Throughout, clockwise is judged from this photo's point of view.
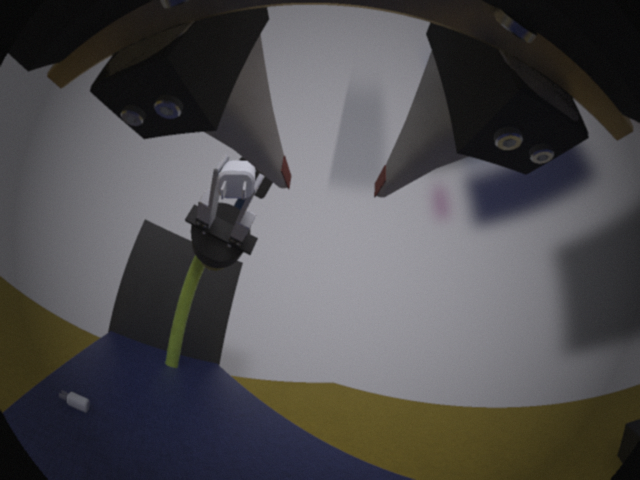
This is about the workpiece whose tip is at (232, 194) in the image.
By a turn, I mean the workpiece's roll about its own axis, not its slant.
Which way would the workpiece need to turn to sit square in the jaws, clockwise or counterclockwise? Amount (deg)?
clockwise, 25 deg
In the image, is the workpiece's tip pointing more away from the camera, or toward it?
toward
